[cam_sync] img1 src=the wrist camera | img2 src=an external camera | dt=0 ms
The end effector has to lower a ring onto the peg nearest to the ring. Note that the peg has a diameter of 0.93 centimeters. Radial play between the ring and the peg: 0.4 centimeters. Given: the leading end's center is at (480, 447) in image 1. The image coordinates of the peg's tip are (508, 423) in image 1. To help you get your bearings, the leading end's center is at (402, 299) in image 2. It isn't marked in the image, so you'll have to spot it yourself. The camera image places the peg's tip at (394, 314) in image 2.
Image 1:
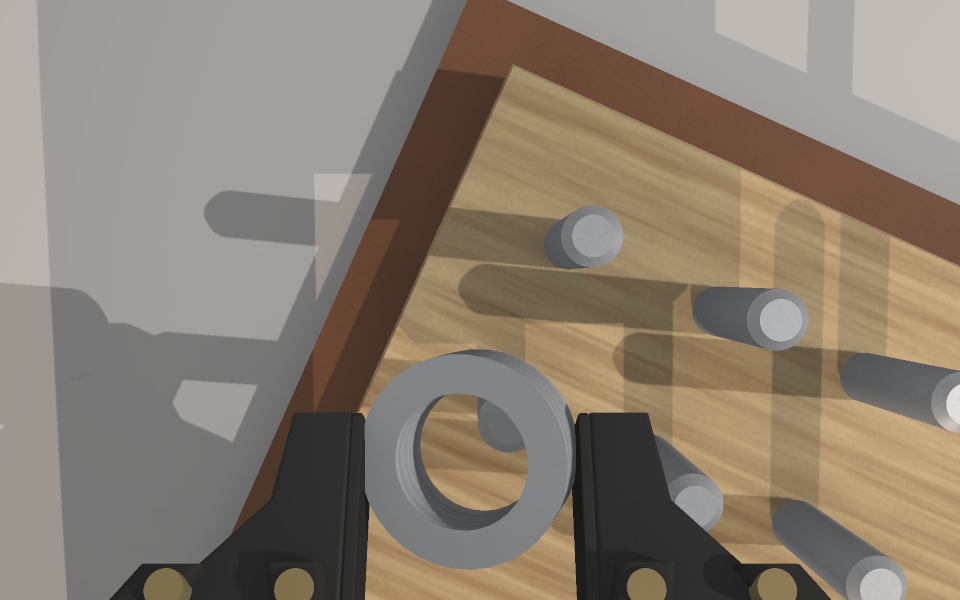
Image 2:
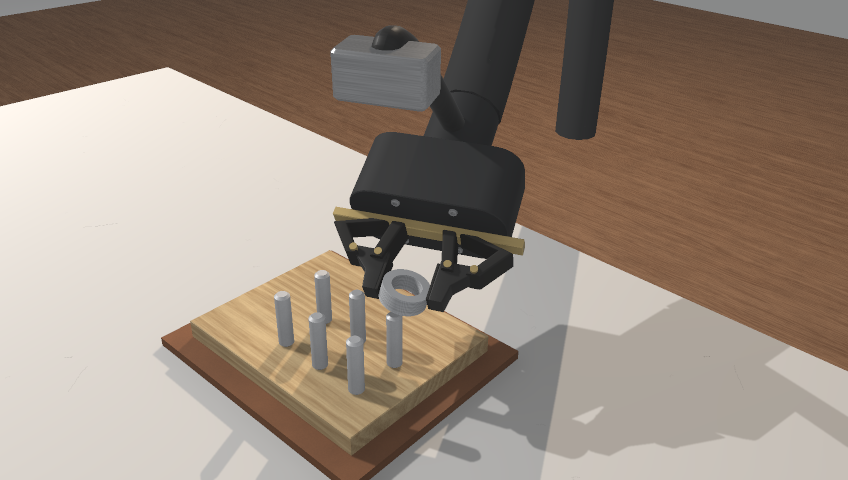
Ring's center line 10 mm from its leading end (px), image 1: (461, 461)
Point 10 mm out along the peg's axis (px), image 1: (511, 435)
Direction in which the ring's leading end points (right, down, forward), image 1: [0.25, -0.02, 0.97]
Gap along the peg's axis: 10 mm
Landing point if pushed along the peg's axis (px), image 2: (402, 313)
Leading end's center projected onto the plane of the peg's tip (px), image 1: (480, 435)

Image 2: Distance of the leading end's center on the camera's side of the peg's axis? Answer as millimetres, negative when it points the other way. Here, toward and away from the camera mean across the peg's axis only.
0

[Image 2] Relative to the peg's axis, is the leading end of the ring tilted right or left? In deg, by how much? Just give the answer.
13 degrees left

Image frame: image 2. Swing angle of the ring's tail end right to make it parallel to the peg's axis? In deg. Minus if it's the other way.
-13

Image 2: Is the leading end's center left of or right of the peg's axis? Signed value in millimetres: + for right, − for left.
5

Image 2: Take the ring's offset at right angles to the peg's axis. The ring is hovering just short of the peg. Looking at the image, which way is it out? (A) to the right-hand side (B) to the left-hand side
A

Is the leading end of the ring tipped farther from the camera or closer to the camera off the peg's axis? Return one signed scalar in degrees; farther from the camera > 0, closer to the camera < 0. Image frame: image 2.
6

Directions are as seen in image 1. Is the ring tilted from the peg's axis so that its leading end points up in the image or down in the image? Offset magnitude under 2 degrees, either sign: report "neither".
neither

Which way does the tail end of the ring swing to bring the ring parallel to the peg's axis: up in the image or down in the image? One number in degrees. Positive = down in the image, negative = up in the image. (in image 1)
1

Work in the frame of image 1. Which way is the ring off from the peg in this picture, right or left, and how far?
Left, 4 mm
